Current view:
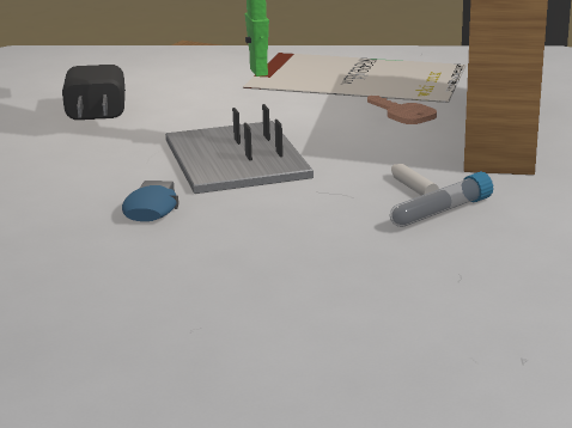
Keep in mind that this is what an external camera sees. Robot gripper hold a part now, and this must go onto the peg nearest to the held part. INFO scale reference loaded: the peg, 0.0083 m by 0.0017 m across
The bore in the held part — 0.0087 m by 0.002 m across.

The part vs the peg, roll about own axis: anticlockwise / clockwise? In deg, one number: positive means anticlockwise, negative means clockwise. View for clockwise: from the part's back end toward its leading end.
0
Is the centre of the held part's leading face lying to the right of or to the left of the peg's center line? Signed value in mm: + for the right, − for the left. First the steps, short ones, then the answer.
Leading end at (258, 72), peg at (265, 106)
Gap along the axis ≈ 18.1 mm
Pushed straight on, it lands at (260, 108)
Its miss has a component of 5.2 px to the left
Scale that way ≈ 2.05 px/mm
Offset = 5.2 / 2.05 = 2.5 mm
Answer: -2.5
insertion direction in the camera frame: [0.00, 0.90, 0.43]
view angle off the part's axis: 73 degrees
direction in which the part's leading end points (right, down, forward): [-0.01, 0.90, 0.43]
